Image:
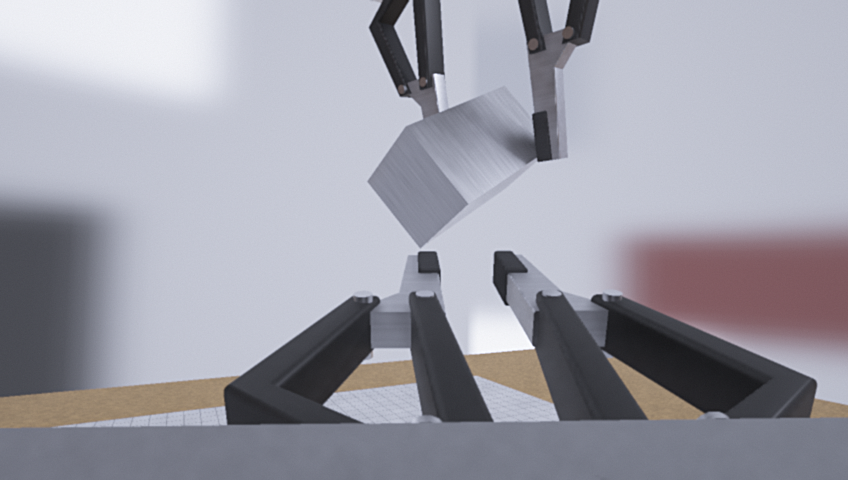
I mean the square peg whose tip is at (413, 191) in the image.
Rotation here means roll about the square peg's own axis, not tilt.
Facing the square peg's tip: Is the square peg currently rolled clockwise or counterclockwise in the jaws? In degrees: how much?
Counterclockwise, 30 degrees
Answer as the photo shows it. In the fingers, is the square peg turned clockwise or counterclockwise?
Counterclockwise
